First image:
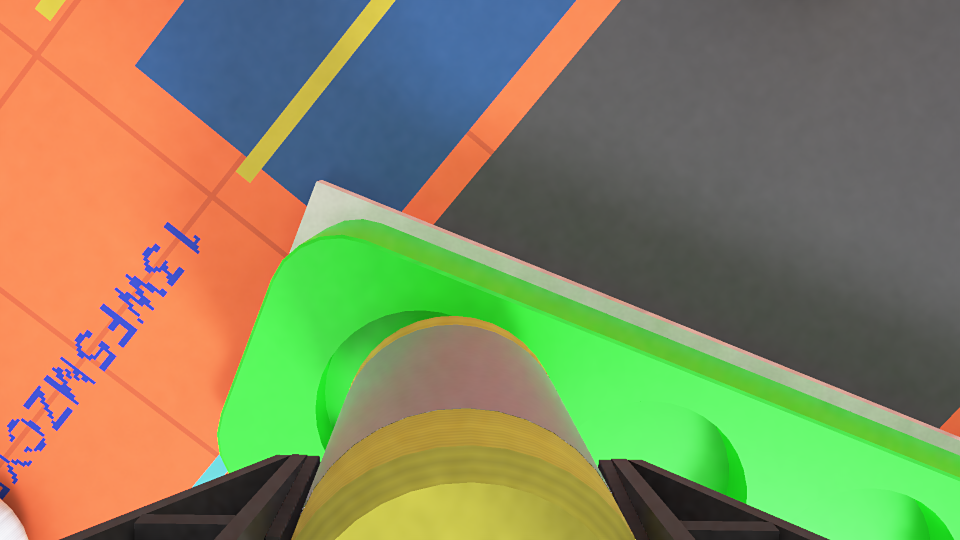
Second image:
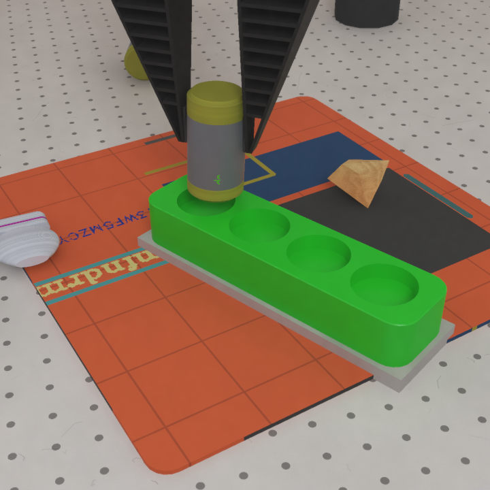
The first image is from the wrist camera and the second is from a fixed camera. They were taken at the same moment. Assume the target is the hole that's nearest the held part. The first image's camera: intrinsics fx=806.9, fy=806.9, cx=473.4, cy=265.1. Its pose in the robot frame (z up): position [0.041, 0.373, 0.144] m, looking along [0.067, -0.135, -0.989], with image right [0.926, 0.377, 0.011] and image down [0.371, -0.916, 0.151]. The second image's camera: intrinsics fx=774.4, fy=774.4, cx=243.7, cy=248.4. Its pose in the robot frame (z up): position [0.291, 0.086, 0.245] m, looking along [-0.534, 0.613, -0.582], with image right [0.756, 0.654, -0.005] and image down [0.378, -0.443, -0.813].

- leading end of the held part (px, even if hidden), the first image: (451, 416)
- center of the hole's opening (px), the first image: (419, 412)
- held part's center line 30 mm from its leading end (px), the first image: (456, 505)
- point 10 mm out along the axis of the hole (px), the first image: (415, 436)
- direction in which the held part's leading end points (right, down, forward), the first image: [-0.05, -0.12, 0.99]
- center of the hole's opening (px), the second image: (206, 200)
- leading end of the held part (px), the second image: (215, 190)
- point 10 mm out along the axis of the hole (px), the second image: (205, 183)
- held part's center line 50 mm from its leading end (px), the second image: (217, 100)
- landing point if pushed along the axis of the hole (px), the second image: (215, 200)
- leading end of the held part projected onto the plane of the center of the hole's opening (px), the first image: (452, 402)
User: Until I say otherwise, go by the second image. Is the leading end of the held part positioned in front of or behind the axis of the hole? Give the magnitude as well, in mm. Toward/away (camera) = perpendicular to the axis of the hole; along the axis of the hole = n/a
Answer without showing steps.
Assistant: in front, 0.3 mm
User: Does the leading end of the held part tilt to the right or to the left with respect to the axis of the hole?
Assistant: left
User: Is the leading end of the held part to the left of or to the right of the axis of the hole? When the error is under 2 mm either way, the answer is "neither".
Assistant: right
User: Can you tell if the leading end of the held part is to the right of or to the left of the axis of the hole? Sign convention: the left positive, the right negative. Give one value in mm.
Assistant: -5.0
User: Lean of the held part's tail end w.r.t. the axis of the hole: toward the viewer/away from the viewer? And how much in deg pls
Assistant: away, 1°
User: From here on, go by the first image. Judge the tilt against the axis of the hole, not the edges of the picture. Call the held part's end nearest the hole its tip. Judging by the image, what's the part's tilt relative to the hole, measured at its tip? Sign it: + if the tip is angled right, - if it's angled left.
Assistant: -2°
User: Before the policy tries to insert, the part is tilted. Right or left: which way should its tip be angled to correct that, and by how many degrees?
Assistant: Right, 2 degrees
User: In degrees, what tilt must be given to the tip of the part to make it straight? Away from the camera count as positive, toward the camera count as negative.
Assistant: -2°
